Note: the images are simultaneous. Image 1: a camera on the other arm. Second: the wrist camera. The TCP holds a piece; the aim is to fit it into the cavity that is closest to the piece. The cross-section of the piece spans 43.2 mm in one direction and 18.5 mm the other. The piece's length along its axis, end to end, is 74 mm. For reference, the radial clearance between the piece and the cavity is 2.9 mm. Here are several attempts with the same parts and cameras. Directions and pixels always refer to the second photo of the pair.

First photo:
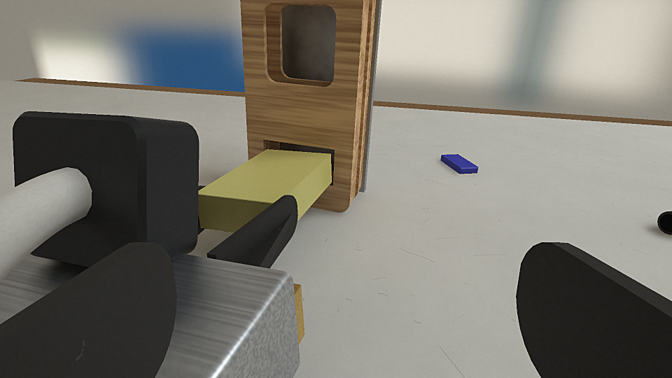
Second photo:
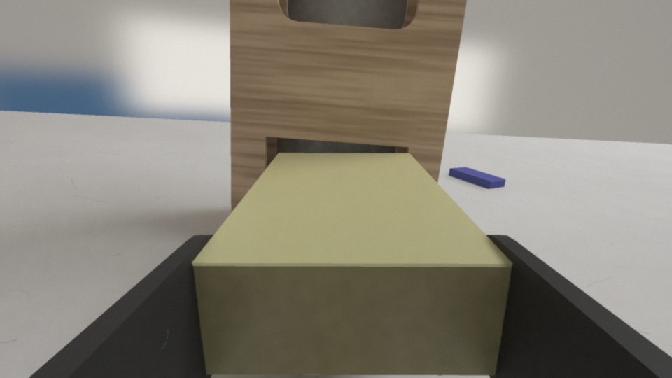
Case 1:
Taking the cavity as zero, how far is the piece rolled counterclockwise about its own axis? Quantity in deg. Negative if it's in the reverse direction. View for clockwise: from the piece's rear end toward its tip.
4

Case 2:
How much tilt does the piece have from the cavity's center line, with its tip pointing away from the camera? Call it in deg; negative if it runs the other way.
0

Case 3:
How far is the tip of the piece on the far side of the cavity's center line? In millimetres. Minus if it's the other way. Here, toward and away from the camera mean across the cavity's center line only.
0.0

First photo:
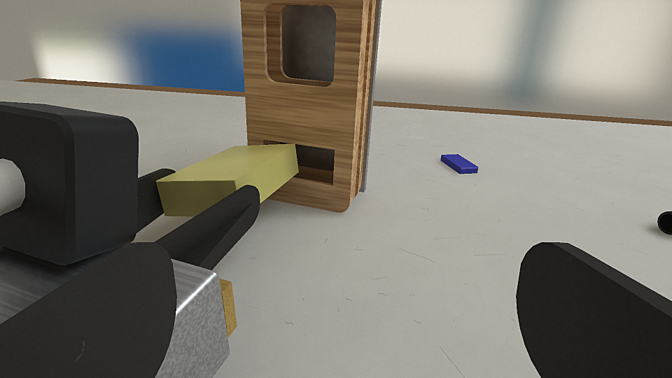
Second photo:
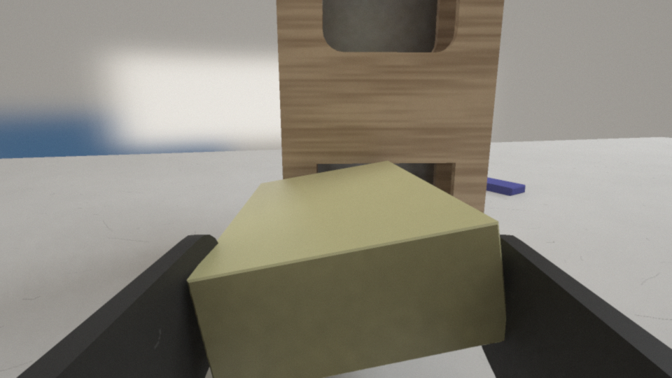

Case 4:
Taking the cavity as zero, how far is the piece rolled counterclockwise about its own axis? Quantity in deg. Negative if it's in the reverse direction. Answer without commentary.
9

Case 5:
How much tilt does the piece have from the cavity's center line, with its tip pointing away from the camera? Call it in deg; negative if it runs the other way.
2

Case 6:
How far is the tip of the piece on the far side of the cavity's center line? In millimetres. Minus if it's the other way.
-7.5
